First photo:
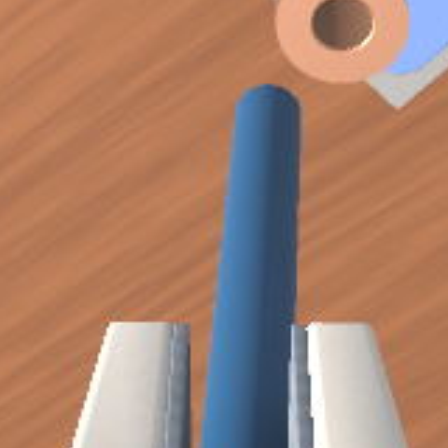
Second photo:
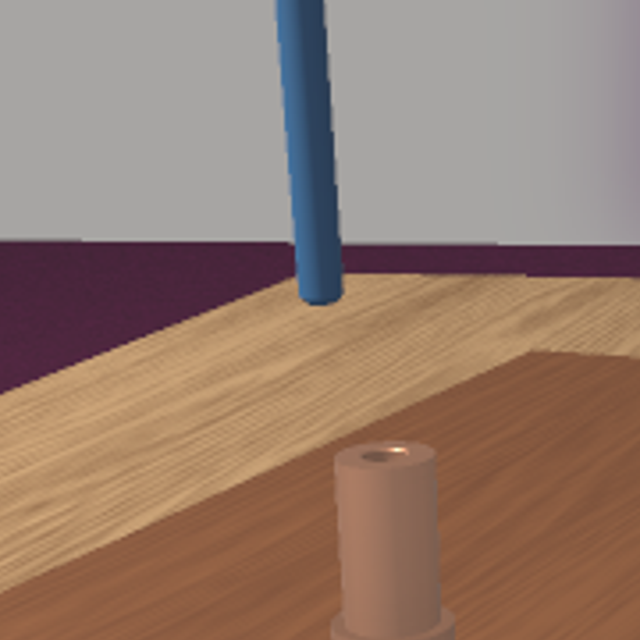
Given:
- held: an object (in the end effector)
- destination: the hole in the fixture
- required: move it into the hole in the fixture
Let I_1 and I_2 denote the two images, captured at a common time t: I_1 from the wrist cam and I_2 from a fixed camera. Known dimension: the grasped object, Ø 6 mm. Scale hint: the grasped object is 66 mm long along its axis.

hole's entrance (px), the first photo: (342, 23)
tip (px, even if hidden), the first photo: (268, 108)
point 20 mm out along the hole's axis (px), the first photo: (351, 105)
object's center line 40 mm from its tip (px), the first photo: (249, 388)
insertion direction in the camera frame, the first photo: [0.00, -0.69, 0.72]
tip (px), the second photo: (322, 301)
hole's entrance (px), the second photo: (384, 454)
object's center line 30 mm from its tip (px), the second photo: (303, 49)
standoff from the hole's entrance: 21.3 mm
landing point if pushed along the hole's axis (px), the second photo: (332, 462)
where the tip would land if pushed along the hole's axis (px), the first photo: (270, 21)
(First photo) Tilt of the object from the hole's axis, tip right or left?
right
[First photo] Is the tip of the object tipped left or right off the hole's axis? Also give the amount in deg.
right, 2°
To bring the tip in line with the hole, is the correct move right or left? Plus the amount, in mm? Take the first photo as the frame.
right, 7.6 mm
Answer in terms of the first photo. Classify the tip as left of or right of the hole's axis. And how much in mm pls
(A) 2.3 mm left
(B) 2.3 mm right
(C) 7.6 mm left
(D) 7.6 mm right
C
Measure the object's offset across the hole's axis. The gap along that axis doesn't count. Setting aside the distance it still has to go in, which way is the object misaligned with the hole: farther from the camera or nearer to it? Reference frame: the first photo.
Nearer
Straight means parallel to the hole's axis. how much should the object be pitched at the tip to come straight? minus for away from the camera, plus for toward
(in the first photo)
-2°
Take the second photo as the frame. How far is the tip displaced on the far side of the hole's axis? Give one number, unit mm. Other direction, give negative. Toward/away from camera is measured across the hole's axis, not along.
-2.3
